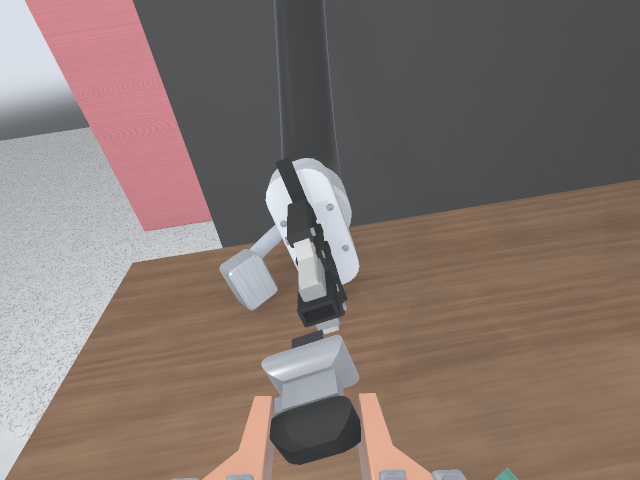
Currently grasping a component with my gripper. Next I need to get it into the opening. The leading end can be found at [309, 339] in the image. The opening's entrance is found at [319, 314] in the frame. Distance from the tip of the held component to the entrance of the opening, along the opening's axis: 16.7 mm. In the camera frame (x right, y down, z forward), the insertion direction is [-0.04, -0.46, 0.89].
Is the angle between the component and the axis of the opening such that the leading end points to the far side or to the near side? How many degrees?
1.3° to the near side

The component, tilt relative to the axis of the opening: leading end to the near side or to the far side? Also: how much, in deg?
1.3° to the near side

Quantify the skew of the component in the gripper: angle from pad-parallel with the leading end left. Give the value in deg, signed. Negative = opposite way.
3.2

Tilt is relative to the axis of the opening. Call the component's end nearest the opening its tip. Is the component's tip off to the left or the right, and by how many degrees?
The left, 2.4°

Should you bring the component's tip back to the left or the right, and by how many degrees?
The right, 2.4°

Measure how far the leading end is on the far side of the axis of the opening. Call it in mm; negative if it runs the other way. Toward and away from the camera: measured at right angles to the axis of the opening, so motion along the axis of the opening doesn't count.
-0.8

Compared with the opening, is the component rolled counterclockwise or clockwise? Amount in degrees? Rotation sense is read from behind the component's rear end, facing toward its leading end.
0.6° clockwise

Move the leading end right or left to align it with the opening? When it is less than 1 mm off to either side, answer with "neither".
right

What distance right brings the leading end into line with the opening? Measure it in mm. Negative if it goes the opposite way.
4.9

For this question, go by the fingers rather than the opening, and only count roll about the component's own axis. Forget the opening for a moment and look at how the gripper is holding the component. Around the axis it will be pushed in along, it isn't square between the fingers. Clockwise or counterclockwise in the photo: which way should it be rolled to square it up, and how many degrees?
clockwise, 19.2 degrees

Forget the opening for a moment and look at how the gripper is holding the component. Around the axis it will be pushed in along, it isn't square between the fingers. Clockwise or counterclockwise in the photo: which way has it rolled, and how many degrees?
counterclockwise, 19.2 degrees

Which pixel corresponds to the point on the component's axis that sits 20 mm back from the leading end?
[312, 378]

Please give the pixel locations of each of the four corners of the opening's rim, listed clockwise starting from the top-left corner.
[302, 313], [331, 304], [335, 315], [307, 324]

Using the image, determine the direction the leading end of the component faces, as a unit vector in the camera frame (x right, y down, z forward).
[-0.08, -0.48, 0.87]

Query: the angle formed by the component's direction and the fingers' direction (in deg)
3.6

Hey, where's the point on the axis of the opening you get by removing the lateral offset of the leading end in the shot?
[320, 339]

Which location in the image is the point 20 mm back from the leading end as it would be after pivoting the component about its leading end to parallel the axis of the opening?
[310, 377]
